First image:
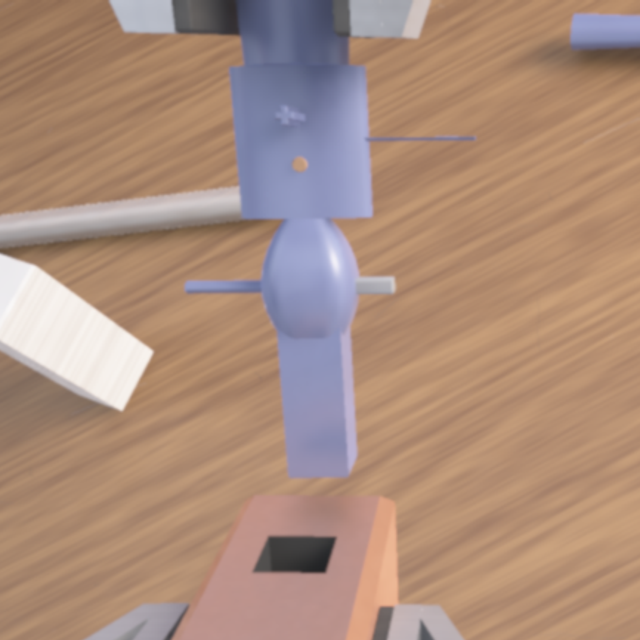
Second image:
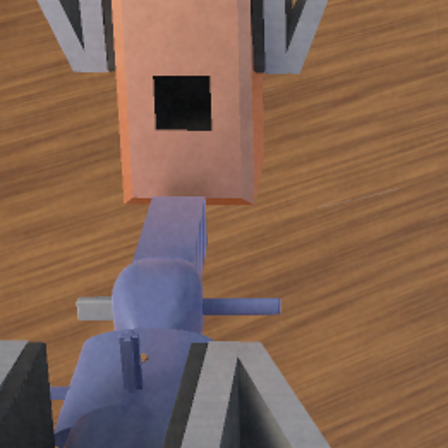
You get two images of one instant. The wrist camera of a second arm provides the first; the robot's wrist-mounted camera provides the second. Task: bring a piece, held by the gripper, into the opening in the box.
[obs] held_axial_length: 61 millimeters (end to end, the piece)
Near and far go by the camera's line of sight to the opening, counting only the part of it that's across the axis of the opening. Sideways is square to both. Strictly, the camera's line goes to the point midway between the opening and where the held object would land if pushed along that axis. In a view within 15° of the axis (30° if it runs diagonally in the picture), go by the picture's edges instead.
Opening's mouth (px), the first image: (296, 553)
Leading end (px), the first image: (323, 468)
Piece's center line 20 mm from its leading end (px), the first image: (309, 248)
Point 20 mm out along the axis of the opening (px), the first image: (277, 315)
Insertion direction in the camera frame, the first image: [-0.02, 0.93, 0.38]
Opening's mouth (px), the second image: (182, 103)
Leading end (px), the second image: (180, 218)
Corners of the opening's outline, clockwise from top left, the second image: (152, 75), (210, 76), (211, 130), (155, 130)
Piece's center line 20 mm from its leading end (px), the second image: (154, 327)
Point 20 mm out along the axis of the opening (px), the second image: (149, 167)
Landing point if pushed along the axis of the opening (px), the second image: (183, 211)
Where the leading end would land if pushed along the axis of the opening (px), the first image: (325, 488)
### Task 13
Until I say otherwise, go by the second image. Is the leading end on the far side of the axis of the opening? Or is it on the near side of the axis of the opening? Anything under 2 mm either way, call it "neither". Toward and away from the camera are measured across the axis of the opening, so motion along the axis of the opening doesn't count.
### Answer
Far side
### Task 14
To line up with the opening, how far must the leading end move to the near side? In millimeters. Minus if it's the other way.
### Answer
10.9
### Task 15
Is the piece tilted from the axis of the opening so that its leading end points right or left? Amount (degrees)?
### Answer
3.8 degrees left
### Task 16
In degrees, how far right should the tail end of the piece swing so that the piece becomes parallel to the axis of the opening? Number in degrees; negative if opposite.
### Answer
-3.8
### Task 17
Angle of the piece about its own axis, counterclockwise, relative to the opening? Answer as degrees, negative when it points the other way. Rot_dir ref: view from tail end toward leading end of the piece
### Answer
0.0
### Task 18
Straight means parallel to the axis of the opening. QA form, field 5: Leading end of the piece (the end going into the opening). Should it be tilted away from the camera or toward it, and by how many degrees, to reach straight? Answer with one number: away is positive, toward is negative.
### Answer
5.0°
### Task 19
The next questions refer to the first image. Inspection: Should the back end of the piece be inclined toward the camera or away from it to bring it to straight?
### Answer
The back end should be inclined 6.3° toward the camera.
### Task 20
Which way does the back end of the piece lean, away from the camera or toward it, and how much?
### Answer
Away from the camera, 6.3 degrees.
